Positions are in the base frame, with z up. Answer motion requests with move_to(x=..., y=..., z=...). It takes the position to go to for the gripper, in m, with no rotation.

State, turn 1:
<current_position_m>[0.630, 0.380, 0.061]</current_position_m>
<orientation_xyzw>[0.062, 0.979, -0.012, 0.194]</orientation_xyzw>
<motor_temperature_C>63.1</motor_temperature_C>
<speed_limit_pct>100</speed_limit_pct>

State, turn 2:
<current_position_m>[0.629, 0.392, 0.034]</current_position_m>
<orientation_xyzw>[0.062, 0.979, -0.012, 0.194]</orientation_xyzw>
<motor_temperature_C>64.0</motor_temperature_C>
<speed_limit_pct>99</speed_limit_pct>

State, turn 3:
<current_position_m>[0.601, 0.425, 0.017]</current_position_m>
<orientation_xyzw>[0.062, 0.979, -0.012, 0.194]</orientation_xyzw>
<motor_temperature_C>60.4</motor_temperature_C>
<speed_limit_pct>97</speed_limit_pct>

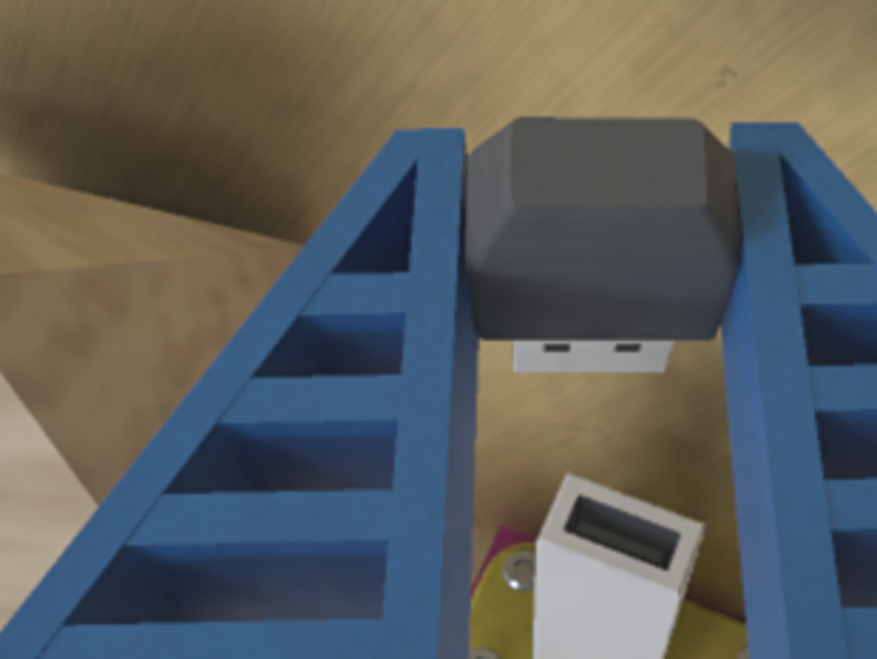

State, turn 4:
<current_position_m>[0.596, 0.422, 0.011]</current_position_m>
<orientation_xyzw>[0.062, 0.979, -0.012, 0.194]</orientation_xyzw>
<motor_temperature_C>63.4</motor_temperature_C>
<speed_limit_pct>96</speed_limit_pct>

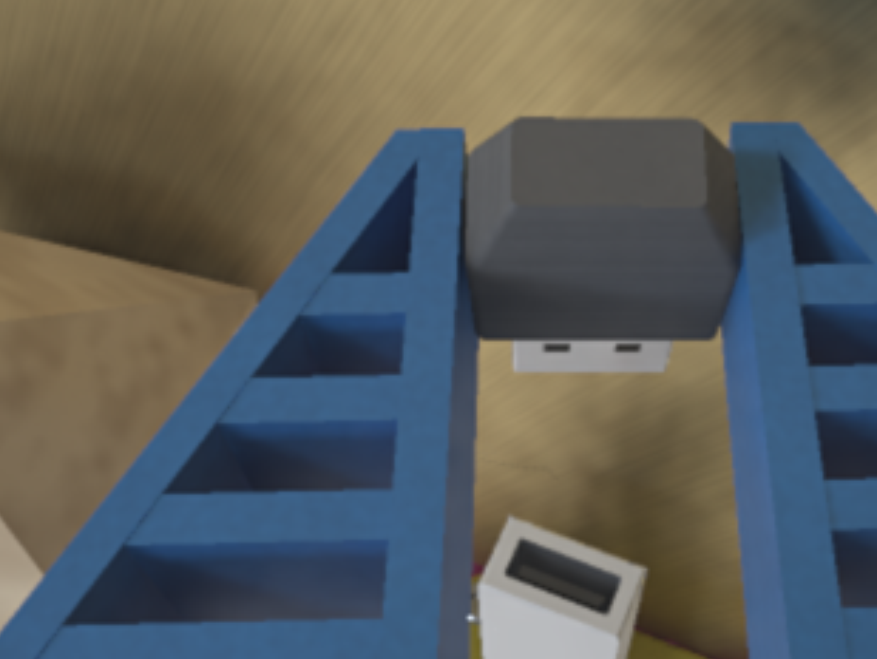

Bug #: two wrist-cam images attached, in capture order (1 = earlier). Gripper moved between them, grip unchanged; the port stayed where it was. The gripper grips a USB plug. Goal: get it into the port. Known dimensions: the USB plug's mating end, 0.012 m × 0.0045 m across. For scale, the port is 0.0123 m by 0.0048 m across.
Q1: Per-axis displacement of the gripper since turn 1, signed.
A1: [-0.034, 0.042, -0.050]
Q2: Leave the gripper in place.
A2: move_to(x=0.596, y=0.422, z=0.011)
